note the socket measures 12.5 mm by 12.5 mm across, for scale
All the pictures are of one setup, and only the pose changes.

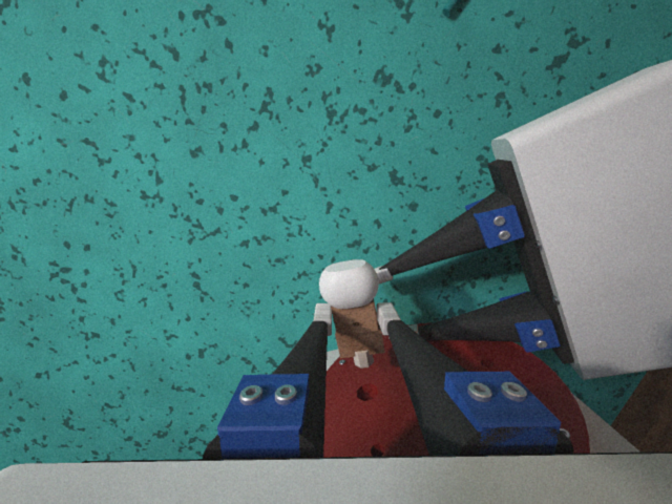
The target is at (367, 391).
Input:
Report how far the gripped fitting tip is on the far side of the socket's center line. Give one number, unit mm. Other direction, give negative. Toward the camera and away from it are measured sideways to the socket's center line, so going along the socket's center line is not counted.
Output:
1.3
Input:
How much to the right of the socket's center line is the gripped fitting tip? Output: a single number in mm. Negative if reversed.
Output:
3.3
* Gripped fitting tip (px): (364, 361)
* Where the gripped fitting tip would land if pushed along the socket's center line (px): (372, 388)

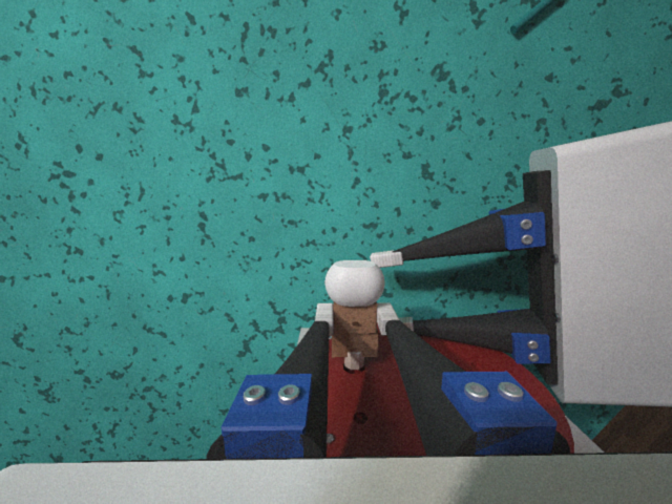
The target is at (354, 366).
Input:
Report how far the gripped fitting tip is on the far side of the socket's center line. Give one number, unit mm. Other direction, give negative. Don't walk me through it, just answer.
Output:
0.0
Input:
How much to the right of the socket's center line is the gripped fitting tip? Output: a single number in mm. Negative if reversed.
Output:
0.0
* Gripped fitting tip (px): (354, 363)
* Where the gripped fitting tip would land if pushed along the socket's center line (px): (354, 366)

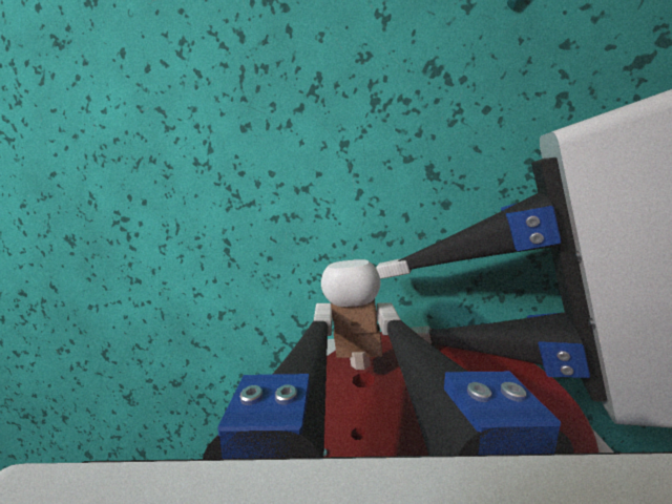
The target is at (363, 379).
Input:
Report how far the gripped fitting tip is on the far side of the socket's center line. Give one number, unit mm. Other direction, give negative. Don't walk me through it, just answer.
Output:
0.1
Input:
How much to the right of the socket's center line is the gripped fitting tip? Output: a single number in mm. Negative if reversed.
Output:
0.0
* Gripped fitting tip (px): (361, 363)
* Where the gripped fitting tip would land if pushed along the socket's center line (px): (363, 379)

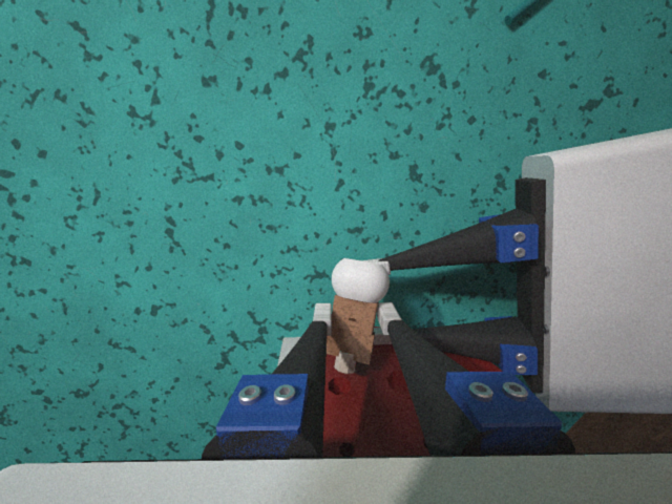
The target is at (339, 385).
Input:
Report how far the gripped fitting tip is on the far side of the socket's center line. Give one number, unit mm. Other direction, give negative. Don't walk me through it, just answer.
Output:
2.0
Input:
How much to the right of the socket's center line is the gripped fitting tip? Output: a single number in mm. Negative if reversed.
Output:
2.8
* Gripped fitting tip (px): (344, 369)
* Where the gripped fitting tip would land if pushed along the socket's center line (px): (344, 382)

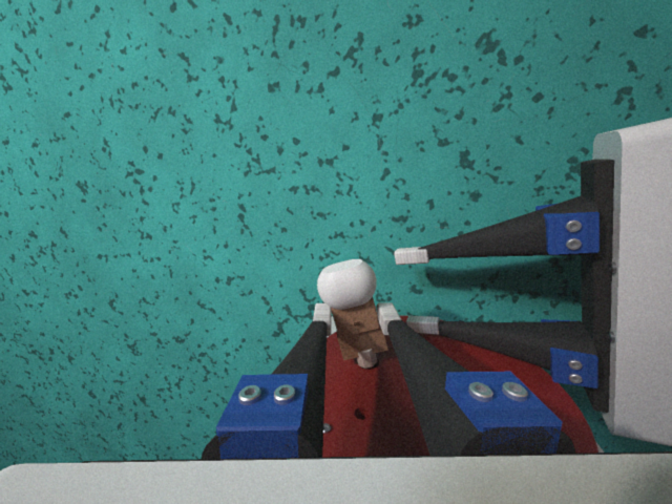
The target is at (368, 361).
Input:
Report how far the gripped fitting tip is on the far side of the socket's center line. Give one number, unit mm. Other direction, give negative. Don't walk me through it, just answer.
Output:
-1.7
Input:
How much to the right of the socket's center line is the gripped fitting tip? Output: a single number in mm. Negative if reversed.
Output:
-0.2
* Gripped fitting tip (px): (367, 361)
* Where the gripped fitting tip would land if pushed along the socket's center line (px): (367, 363)

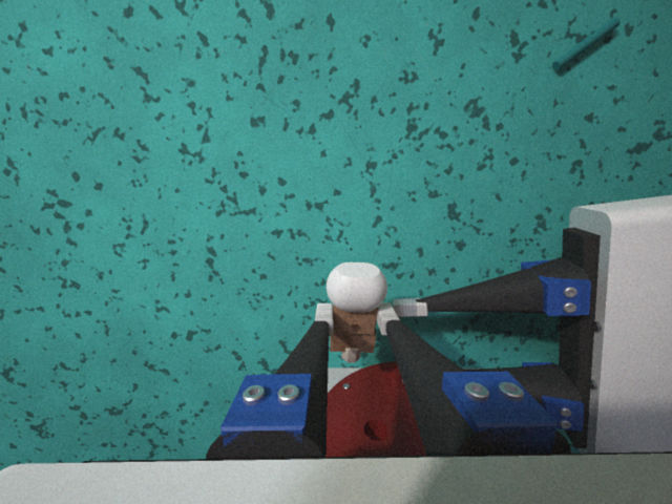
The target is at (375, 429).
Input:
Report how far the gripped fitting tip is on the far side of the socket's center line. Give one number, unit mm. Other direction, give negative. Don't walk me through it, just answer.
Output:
21.5
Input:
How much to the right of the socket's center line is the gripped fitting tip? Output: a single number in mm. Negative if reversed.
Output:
-16.3
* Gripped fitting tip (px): (350, 355)
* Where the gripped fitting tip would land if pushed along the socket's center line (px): (349, 396)

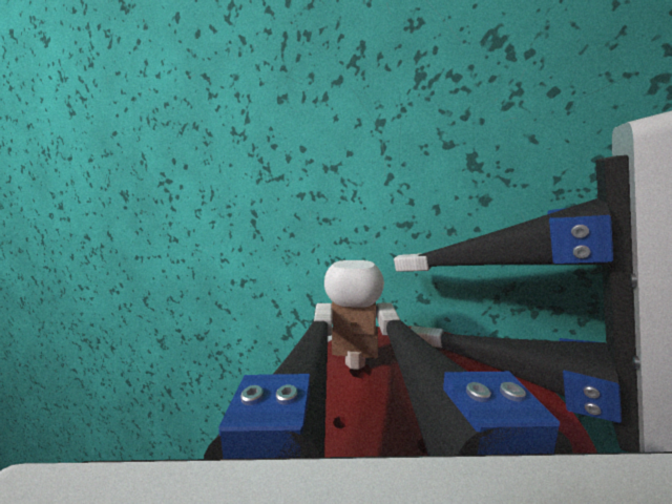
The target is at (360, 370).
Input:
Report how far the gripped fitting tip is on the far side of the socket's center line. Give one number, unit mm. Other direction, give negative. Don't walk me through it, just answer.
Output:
3.5
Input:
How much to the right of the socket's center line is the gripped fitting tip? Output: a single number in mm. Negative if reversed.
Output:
-2.9
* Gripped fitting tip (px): (355, 363)
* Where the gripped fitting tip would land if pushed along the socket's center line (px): (355, 366)

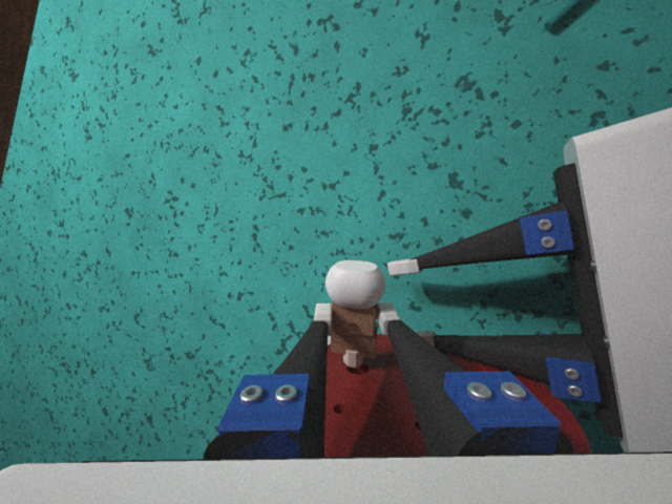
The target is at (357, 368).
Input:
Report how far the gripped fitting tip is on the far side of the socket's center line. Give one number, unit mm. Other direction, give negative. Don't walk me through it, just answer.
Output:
0.8
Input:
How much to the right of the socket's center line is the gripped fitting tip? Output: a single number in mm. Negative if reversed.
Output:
-2.6
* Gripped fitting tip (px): (353, 361)
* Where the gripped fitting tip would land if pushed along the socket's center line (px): (353, 367)
